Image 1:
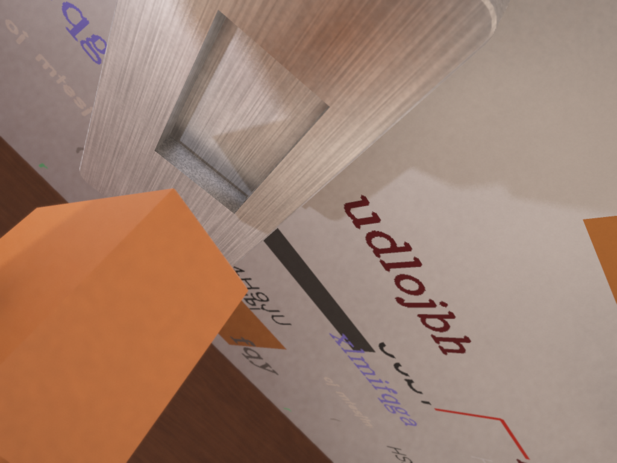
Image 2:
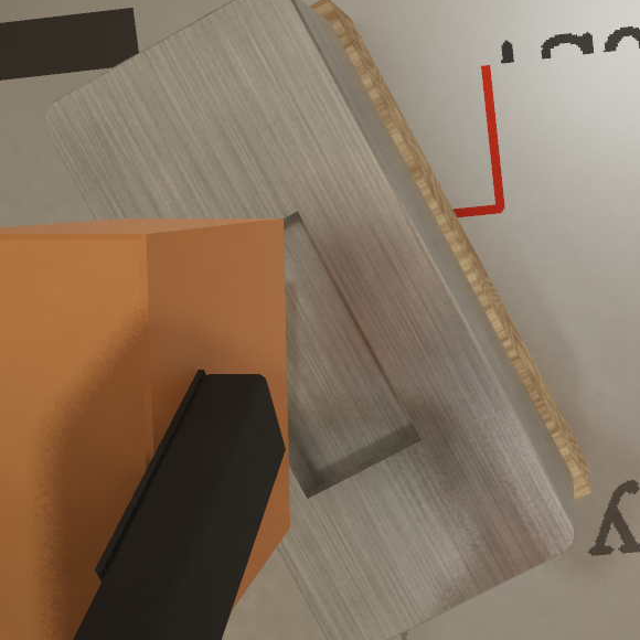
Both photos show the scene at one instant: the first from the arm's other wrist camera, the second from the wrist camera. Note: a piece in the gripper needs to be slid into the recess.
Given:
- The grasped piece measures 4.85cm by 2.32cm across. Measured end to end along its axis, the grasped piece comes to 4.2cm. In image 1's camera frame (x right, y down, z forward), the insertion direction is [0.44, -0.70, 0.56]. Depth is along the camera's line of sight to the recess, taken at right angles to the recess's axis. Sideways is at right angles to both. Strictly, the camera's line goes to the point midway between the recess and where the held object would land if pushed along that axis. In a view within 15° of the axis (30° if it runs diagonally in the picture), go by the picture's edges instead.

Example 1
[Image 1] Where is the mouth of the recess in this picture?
(227, 132)
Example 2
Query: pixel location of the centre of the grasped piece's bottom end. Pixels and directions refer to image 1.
(134, 243)
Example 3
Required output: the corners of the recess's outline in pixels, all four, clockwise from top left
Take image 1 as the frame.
(218, 9), (330, 106), (234, 213), (154, 150)
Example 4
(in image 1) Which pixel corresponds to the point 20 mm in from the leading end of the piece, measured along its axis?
(59, 321)
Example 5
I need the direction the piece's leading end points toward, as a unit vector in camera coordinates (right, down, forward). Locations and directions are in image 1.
[0.46, -0.67, 0.58]
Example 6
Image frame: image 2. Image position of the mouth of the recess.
(302, 356)
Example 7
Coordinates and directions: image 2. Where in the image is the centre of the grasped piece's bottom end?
(213, 374)
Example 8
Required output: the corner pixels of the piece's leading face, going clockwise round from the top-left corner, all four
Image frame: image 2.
(136, 221), (281, 221), (287, 522), (147, 522)
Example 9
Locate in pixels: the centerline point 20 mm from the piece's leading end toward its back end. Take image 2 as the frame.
(147, 413)
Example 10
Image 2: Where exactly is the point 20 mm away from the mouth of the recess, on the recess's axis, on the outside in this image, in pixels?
(262, 382)
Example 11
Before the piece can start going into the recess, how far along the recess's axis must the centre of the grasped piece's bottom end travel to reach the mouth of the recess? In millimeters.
32.3 mm
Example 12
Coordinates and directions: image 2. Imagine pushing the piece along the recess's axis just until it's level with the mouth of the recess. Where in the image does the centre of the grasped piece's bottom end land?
(288, 335)
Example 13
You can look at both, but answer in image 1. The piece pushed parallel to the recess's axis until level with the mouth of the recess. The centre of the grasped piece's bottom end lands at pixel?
(221, 145)
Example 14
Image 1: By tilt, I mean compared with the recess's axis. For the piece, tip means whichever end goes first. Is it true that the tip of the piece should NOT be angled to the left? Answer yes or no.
no
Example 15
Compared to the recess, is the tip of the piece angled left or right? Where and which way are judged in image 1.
Right.
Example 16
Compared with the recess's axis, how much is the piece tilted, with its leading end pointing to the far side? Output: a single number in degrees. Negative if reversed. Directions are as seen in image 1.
1
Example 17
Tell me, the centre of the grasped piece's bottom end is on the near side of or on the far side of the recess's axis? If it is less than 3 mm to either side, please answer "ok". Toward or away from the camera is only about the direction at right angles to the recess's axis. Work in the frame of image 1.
Far side
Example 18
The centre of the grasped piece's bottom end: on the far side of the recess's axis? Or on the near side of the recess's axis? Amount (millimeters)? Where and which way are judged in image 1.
5.1 mm to the far side
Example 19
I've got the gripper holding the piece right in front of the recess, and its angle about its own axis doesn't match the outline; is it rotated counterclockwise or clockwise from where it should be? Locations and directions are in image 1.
It's rotated 28° clockwise from where it should be.
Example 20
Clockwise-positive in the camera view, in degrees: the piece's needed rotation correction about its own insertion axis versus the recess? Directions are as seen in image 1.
-28°
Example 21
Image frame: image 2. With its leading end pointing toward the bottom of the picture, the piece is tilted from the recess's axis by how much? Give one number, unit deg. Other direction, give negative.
-1
